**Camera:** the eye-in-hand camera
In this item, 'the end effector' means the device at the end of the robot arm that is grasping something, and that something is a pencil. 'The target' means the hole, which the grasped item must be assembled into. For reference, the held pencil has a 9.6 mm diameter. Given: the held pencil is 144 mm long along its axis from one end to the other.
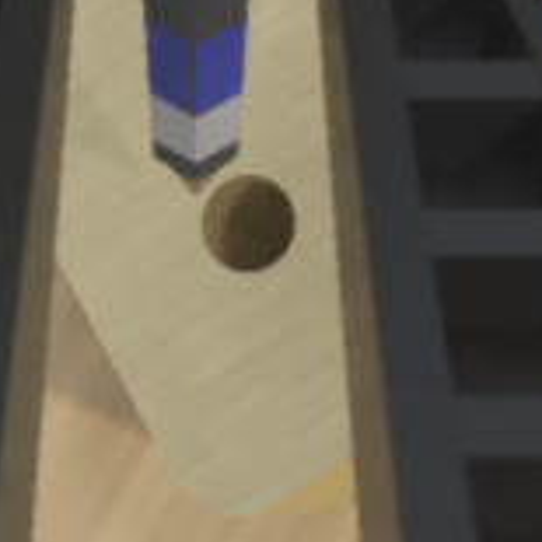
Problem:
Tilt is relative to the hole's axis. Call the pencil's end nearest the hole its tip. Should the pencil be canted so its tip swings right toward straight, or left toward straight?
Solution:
Right

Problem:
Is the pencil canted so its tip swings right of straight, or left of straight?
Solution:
Left

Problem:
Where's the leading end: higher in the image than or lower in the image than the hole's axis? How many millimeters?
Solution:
2.3 mm higher

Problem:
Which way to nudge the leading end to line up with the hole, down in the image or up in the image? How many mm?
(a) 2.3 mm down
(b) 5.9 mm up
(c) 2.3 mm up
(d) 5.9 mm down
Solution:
a

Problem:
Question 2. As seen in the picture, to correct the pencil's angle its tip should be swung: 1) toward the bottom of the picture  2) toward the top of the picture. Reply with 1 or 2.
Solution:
2
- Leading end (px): (195, 190)
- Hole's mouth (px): (248, 223)
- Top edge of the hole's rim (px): (247, 174)
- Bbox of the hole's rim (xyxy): [201, 174, 295, 273]

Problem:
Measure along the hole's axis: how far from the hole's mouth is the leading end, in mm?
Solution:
Can't tell exactly when looking along the axis: probably 5 to 27 mm. A look from the side would settle it.
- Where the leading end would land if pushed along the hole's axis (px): (216, 203)
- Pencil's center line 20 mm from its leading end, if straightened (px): (146, 160)
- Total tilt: 16 degrees
